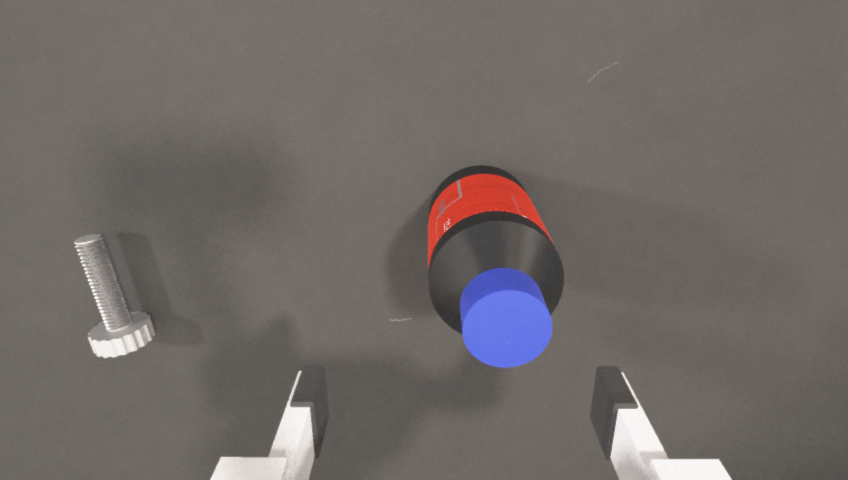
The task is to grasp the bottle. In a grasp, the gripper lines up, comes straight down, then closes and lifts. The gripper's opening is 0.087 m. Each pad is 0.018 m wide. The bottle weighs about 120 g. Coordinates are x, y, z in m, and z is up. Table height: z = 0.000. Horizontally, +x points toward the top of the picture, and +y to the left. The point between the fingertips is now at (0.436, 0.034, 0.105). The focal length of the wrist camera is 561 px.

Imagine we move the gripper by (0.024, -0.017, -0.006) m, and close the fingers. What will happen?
It's held firmly, and lifts cleanly.

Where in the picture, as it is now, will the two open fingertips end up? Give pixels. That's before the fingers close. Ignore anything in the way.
(378, 319) and (650, 320)

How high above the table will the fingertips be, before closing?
0.099 m
